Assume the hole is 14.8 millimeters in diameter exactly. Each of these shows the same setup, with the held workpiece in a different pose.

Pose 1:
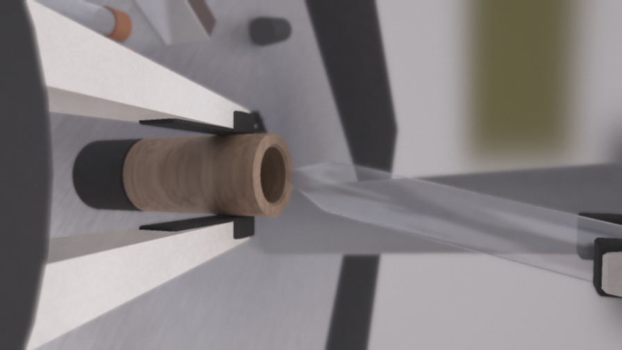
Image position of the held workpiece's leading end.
[290, 175]
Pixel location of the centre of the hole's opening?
[275, 175]
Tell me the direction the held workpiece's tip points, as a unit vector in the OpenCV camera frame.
[-0.91, -0.22, 0.35]

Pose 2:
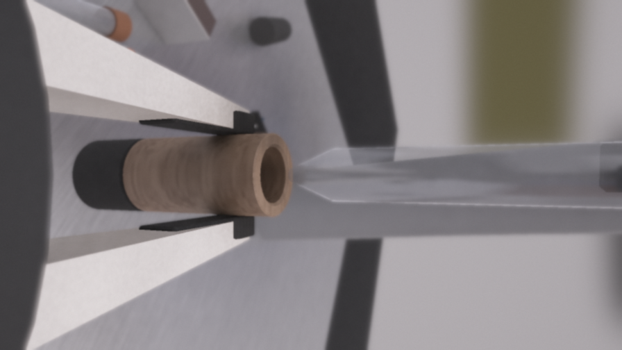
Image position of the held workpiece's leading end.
[291, 175]
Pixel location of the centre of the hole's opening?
[275, 175]
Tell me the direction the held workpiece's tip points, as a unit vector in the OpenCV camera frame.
[-0.92, 0.00, 0.39]

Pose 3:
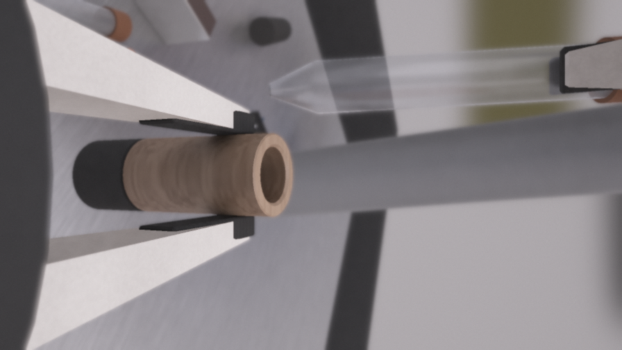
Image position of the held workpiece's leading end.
[269, 90]
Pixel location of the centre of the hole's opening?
[275, 175]
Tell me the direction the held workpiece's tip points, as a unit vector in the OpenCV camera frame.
[-1.00, 0.05, 0.06]

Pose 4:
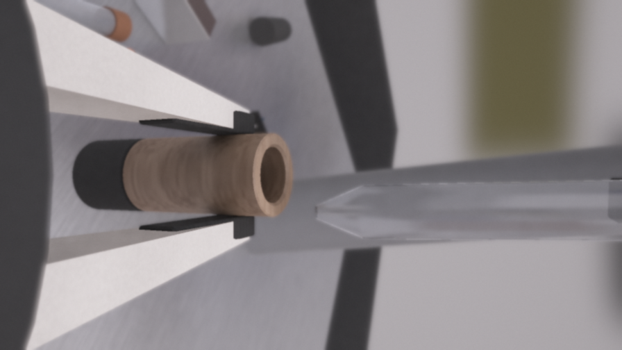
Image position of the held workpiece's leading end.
[316, 212]
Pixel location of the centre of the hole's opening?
[275, 175]
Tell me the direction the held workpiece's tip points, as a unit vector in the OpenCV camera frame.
[-0.97, 0.02, 0.22]

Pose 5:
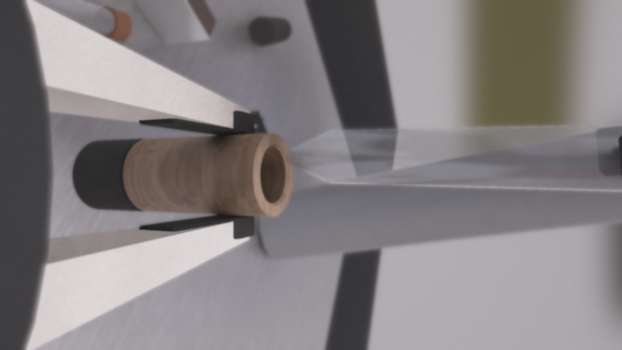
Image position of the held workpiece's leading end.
[288, 156]
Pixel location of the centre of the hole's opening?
[275, 175]
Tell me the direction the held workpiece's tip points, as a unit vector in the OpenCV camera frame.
[-0.92, -0.02, 0.39]

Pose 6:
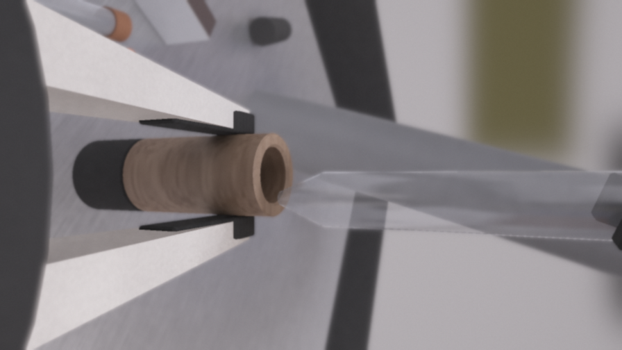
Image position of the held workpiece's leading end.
[280, 198]
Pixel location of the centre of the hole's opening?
[275, 175]
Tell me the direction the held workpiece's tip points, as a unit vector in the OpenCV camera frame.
[-0.92, 0.00, 0.39]
